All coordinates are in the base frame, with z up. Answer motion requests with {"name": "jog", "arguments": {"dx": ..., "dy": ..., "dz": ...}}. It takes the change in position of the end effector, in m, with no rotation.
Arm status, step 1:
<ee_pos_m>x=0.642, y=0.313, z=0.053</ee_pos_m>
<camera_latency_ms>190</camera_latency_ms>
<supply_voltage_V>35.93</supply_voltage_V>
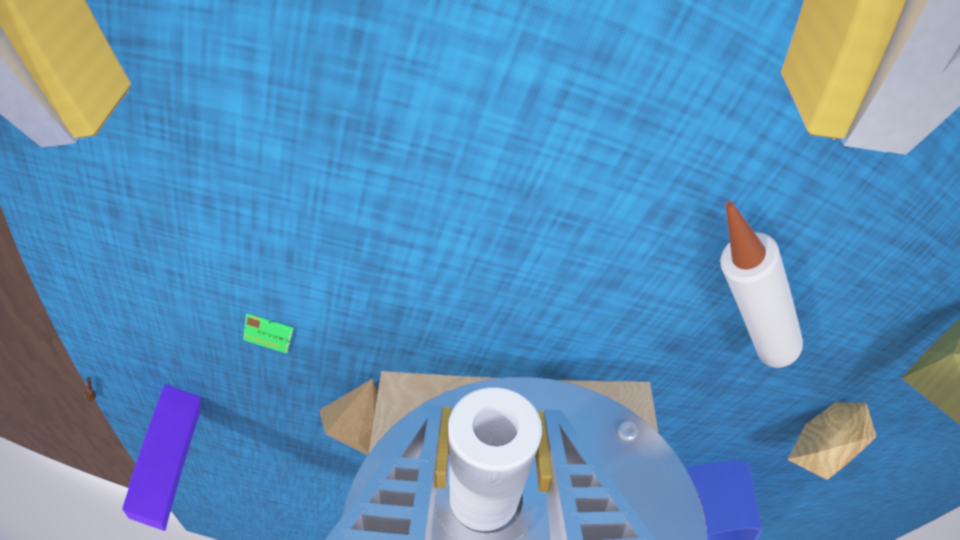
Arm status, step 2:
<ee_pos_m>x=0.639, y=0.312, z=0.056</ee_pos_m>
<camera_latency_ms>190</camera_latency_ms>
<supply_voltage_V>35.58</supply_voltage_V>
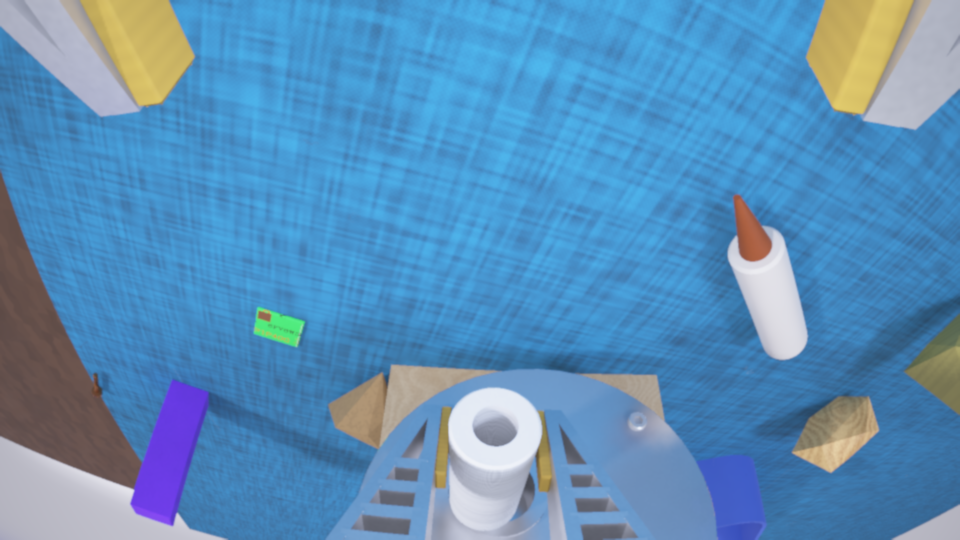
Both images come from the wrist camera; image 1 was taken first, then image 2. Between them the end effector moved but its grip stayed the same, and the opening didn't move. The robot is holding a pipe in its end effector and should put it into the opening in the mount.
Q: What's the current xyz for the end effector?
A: x=0.639, y=0.312, z=0.056
